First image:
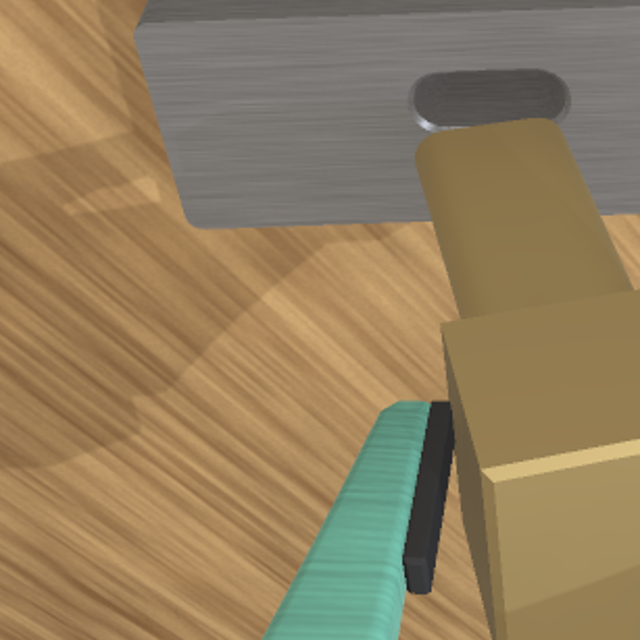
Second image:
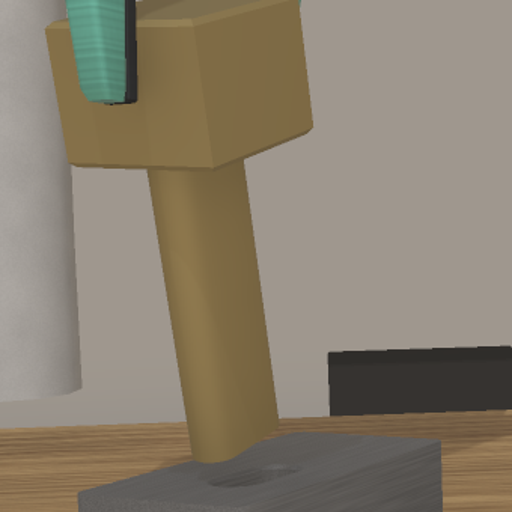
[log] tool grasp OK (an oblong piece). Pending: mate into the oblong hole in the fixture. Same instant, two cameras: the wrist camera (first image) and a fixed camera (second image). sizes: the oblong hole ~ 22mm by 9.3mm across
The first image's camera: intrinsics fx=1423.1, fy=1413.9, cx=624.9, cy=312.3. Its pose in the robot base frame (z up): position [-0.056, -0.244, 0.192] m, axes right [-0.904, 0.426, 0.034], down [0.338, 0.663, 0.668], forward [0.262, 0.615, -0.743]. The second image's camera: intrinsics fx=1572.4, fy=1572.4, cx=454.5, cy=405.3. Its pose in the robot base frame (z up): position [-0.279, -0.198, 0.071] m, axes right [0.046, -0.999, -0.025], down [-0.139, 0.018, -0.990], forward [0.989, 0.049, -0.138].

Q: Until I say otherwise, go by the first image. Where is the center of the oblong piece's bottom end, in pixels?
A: [490, 150]
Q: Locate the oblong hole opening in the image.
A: [489, 101]
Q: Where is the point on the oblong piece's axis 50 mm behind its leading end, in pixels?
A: [572, 372]
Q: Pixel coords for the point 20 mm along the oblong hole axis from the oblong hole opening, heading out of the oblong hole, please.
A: [484, 184]
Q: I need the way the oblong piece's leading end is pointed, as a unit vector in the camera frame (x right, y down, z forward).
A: [-0.26, -0.60, 0.75]
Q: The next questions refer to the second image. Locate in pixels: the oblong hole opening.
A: [256, 475]
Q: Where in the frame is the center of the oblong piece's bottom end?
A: [236, 440]
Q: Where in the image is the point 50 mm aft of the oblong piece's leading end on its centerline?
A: [198, 176]
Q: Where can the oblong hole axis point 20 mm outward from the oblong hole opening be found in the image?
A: [251, 368]
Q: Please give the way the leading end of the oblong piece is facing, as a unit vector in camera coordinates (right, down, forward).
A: [0.09, 0.93, 0.36]
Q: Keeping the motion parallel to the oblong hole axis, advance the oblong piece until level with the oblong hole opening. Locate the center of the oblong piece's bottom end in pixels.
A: [238, 474]
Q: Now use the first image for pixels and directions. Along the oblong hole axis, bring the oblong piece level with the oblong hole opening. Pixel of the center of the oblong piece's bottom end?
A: [491, 125]
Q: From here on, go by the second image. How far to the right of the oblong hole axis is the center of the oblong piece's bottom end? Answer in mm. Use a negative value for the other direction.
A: -3.3
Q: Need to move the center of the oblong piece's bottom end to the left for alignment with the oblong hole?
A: no
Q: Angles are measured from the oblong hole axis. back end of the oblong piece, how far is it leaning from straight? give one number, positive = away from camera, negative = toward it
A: -12.7°
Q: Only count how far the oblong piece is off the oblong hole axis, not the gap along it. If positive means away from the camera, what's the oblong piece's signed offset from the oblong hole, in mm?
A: +2.3 mm
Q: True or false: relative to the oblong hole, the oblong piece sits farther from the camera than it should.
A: True
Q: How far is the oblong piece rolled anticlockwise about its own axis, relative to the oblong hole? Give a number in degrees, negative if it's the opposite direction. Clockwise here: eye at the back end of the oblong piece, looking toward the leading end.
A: -1.3
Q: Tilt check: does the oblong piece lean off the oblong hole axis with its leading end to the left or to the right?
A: right
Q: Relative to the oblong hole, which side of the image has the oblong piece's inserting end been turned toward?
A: Right
